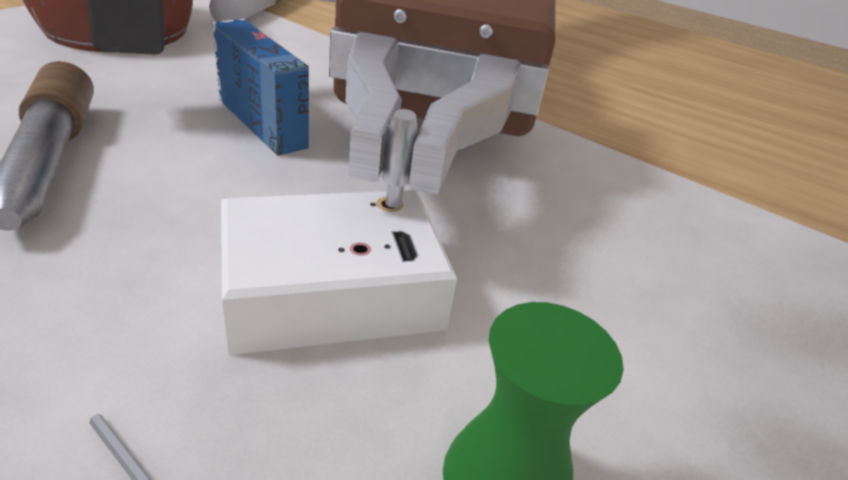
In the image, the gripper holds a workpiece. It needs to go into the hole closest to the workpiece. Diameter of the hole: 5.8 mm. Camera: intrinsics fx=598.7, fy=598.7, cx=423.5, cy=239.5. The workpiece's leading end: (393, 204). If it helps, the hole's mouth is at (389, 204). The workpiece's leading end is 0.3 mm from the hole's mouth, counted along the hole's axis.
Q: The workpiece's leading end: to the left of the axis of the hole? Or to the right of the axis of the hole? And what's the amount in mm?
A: 1.1 mm right
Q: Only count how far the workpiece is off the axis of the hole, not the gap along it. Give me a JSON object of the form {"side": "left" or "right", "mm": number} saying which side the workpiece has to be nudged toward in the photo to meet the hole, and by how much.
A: {"side": "left", "mm": 1.1}
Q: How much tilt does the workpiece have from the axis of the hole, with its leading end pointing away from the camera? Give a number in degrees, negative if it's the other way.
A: 3
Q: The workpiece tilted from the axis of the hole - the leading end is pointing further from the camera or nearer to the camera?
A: further
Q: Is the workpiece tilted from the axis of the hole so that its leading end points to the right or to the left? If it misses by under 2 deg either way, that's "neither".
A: neither
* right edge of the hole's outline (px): (398, 205)
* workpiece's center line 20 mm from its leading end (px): (400, 153)
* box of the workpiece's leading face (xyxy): [387, 200, 398, 208]
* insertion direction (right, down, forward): [-0.12, 0.79, 0.60]
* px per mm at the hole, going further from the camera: 1.7
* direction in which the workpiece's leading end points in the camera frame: [-0.14, 0.75, 0.65]
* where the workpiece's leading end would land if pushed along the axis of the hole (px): (393, 205)
